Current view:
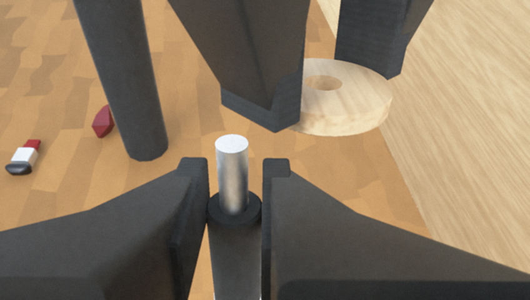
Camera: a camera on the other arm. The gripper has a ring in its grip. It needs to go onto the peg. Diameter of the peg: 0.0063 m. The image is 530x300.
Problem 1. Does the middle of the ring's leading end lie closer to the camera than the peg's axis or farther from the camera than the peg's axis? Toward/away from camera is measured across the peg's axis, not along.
Farther
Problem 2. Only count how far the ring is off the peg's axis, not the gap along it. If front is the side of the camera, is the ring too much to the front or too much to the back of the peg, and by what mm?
Too much to the back, 6.2 mm.
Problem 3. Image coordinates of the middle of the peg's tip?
(231, 143)
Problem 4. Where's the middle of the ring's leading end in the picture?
(320, 102)
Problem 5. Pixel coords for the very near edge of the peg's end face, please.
(229, 152)
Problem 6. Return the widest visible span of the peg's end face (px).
33
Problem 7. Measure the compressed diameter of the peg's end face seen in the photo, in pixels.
18
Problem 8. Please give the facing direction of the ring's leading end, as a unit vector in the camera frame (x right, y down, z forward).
[-0.02, 0.82, 0.58]
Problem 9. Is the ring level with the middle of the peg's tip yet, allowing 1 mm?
No
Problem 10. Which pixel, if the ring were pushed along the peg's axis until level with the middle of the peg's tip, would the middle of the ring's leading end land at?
(317, 130)
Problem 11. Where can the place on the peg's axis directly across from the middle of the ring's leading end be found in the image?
(230, 113)
